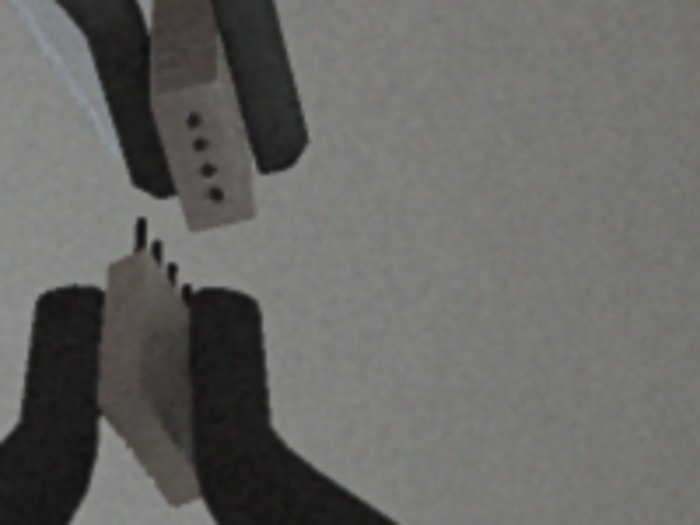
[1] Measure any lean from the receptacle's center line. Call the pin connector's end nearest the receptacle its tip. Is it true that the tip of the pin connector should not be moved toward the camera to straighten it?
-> Yes
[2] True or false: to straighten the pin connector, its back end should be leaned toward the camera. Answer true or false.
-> true
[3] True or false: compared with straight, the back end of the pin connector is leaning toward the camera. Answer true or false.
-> false
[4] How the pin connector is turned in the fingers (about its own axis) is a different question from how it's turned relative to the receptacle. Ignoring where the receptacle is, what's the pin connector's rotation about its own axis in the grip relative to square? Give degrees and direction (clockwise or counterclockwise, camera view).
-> 31° counterclockwise
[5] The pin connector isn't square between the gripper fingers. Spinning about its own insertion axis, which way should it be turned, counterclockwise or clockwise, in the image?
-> clockwise
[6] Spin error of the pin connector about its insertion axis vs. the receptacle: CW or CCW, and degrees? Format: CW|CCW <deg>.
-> CCW 15
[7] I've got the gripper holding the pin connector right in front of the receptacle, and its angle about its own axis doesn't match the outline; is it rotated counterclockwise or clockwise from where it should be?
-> It's rotated 15° counterclockwise from where it should be.
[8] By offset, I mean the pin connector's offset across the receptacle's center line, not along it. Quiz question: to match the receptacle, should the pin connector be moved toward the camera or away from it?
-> Toward it
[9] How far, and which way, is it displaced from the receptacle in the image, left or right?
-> 4 mm left
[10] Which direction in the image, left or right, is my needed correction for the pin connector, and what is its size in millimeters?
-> Right, 4 mm
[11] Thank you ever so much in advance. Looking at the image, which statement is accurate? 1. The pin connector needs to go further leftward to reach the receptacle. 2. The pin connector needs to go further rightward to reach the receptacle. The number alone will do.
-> 2
